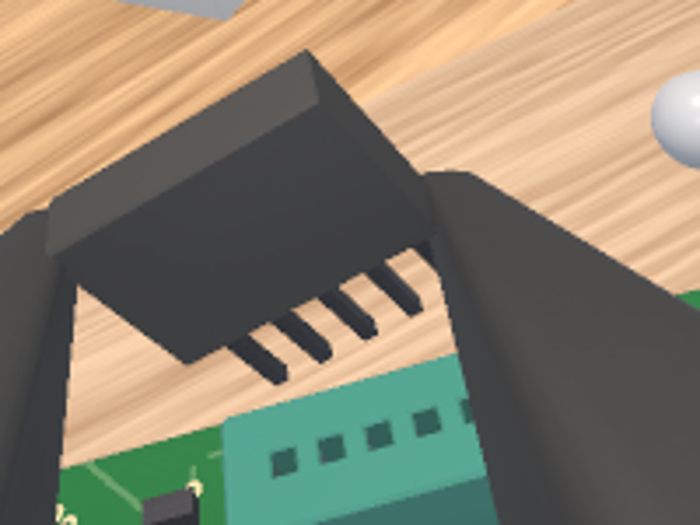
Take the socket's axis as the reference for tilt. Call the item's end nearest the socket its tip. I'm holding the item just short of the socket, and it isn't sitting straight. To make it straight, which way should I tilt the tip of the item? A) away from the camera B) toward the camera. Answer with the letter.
B

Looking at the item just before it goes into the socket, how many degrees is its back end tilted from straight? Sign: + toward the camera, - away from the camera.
+2°

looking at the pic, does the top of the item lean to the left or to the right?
left

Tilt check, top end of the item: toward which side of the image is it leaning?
Left

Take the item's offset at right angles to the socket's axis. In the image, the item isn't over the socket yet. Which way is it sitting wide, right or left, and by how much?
Right, 3 mm

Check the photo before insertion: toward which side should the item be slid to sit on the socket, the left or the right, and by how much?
The left, 3 mm

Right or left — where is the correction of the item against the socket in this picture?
Left
